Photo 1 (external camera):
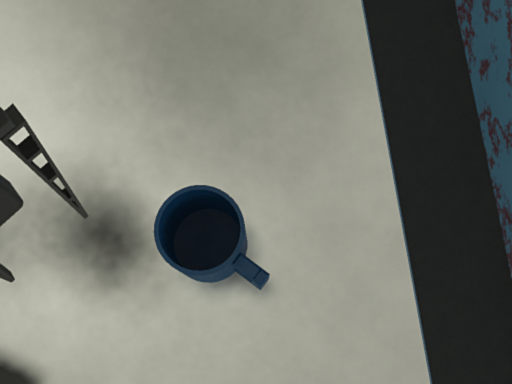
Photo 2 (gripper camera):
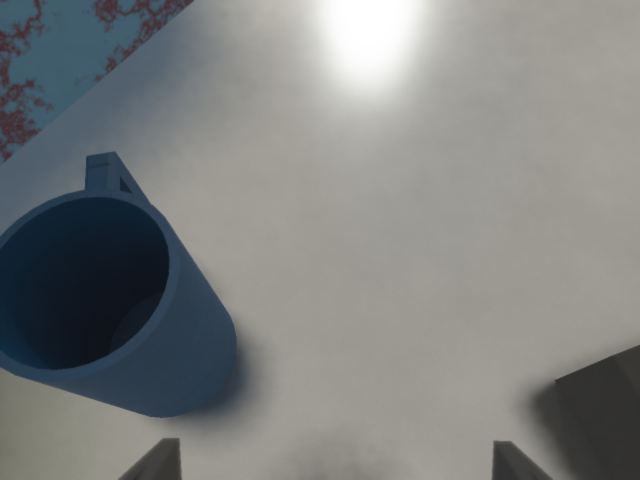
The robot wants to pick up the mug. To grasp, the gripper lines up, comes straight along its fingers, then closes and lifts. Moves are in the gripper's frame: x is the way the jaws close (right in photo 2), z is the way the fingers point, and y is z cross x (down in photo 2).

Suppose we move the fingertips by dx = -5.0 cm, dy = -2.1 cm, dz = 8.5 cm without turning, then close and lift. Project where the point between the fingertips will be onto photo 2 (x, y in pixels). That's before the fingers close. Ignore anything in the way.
(199, 268)

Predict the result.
It's held firmly, and lifts cleanly.
